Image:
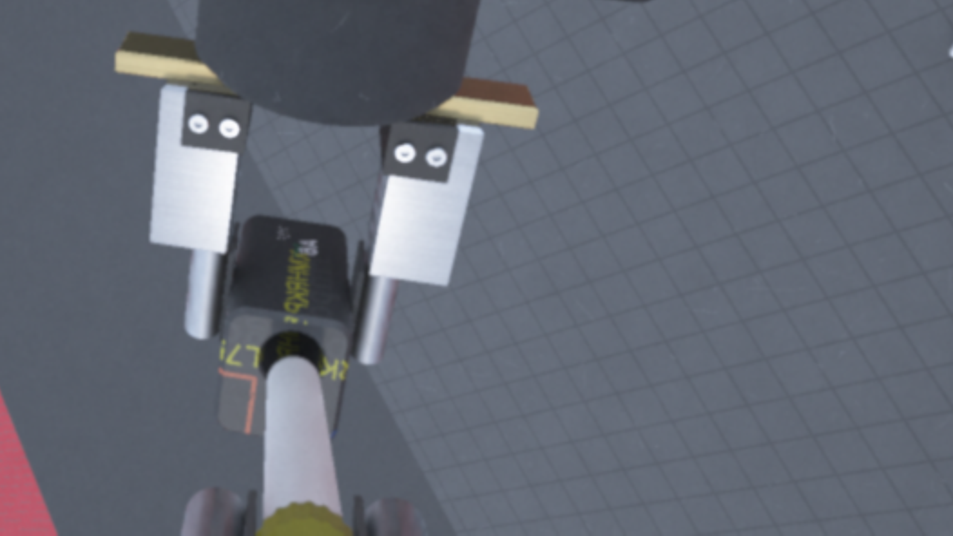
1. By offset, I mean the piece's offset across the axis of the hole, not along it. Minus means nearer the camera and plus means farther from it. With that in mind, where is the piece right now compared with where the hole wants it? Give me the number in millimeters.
+2.3 mm
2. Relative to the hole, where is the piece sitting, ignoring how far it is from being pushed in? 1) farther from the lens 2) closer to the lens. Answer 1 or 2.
1
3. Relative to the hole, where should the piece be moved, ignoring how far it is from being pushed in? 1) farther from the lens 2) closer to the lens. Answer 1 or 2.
2
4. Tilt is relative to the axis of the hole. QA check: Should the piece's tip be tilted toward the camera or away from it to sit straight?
The tip should be tilted 20° toward the camera.
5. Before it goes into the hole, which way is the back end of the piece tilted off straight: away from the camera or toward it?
The back end is tilted 20° toward the camera.
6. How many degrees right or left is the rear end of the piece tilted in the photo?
2° right.
